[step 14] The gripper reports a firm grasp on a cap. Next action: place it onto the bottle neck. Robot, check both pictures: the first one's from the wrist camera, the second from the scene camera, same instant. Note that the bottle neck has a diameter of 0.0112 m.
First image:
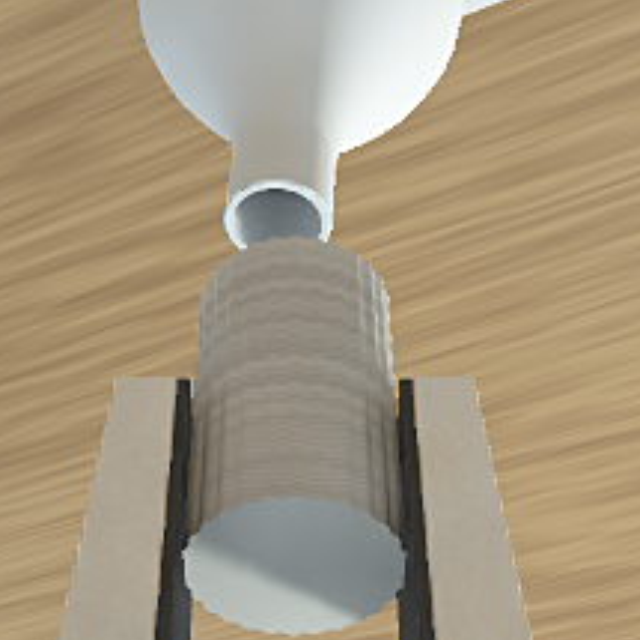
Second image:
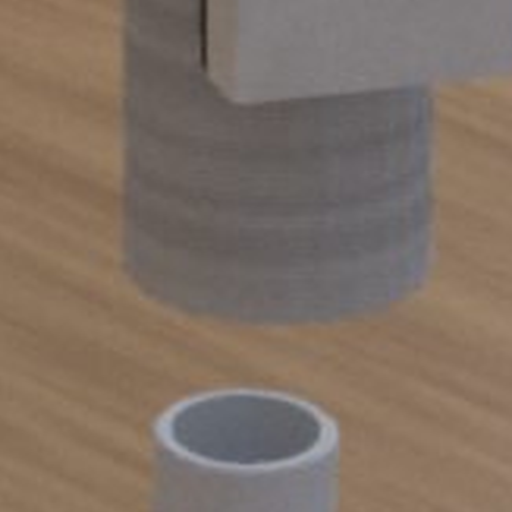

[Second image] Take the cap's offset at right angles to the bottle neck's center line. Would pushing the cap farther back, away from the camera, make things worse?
Yes
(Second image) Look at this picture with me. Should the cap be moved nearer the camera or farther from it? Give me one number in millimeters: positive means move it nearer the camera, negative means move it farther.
+3.0 mm
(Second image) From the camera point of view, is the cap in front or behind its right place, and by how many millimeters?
Behind, 3.0 mm
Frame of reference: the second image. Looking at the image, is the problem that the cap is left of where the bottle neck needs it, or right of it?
It's right of it.
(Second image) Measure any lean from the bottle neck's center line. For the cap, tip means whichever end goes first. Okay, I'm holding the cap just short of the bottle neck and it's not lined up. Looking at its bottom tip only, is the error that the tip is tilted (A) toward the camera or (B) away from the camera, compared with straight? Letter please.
A
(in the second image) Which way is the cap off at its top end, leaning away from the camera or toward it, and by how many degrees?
Away from the camera, 3°
